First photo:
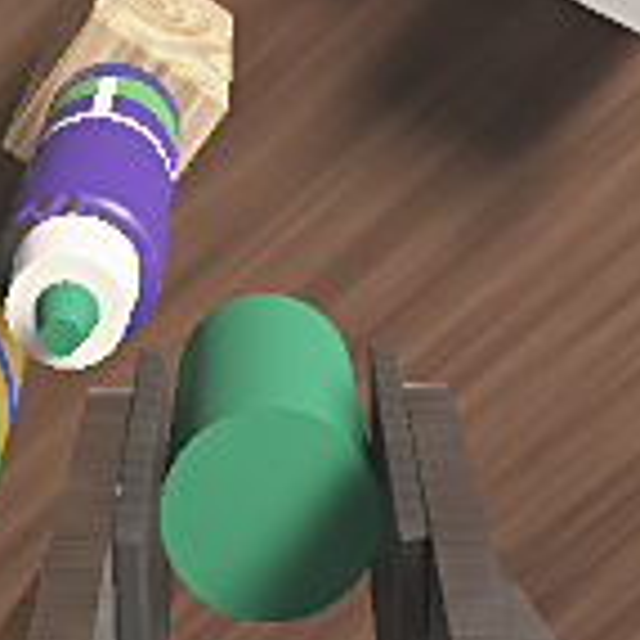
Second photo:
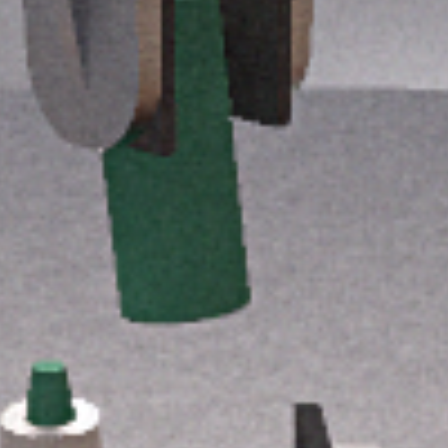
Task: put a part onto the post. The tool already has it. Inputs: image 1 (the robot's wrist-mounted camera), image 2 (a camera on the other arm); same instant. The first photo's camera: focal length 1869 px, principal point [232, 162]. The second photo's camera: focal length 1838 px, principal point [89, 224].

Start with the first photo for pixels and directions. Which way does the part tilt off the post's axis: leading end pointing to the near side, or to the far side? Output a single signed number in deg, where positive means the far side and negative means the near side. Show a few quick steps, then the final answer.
Leading end at [264, 379]
30 mm back along its center line: [268, 472]
If it were straight, that would be at [266, 524]
The difference has a component of 50.0 px to the near side
At about 10.79 px/mm, that's 50.0 / 10.79 = 4.6 mm
Its rear end leans asin(4.6 / 30) = 9° that way, so its leading end points to the far side
So: 9
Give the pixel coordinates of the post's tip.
[60, 338]
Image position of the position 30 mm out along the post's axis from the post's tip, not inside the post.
[25, 474]
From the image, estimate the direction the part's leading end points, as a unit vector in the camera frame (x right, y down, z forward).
[0.00, -0.15, 0.99]
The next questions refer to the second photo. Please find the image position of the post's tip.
[48, 365]
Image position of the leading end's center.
[185, 308]
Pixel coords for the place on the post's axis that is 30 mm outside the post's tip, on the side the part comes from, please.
[39, 137]
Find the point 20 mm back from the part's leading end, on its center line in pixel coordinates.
[168, 159]
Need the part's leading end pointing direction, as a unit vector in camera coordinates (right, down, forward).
[0.12, 0.98, 0.17]
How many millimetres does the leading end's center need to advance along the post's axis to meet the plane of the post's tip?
3.4 mm
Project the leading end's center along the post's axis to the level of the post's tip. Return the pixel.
[186, 332]
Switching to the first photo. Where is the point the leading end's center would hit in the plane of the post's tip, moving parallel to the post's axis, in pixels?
[264, 365]
